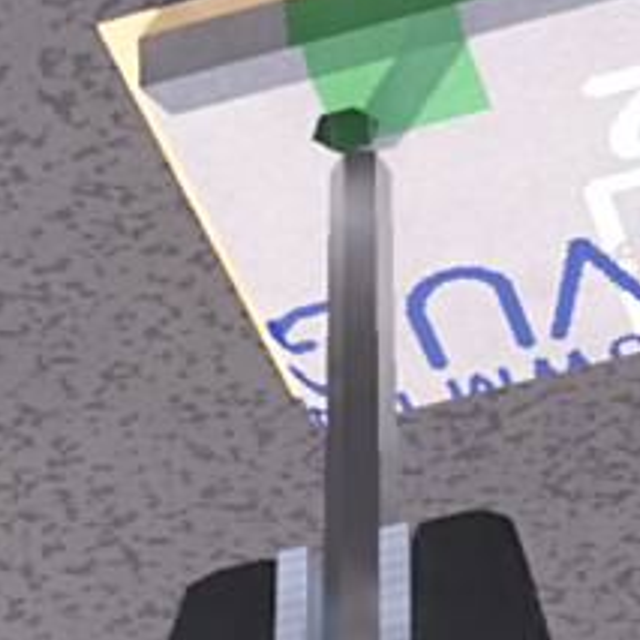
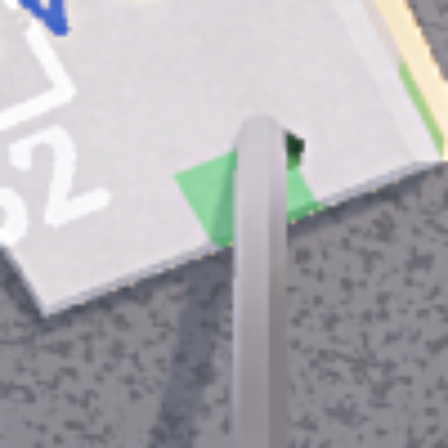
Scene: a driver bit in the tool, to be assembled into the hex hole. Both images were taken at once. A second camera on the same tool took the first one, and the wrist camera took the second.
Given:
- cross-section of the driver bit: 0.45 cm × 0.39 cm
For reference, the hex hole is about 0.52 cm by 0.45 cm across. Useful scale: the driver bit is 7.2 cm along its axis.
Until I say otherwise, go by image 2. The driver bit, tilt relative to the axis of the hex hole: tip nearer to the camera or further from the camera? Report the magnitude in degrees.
12 degrees nearer
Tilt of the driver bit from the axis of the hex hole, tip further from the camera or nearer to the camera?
nearer
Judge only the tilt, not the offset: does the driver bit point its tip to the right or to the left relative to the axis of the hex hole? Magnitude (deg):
11 degrees left
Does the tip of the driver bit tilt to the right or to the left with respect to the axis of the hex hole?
left
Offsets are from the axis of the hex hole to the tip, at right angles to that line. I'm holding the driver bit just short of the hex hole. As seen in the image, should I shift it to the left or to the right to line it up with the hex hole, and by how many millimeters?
To the right, 2 mm
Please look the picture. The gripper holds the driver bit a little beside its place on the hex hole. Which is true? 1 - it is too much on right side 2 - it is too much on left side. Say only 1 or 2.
2
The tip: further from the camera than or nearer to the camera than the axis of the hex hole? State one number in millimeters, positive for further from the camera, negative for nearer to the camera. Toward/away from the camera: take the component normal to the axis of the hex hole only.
-2
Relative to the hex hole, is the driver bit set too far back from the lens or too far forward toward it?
Too far forward toward the lens, 2 mm.
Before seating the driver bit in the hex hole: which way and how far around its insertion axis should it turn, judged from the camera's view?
counterclockwise 16°
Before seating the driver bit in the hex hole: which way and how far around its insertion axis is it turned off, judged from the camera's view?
clockwise 16°
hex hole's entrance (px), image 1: (345, 130)
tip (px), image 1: (360, 171)
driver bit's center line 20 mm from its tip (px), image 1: (361, 343)
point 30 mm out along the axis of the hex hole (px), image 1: (385, 484)
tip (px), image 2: (261, 130)
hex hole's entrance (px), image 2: (279, 150)
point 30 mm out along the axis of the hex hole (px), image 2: (227, 321)
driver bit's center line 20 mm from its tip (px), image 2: (260, 285)
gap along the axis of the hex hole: 1 mm
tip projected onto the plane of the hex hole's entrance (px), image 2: (263, 123)
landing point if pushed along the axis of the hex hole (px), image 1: (358, 155)
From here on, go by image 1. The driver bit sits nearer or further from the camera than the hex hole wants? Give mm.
Further, 3 mm.
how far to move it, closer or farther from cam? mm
closer, 3 mm
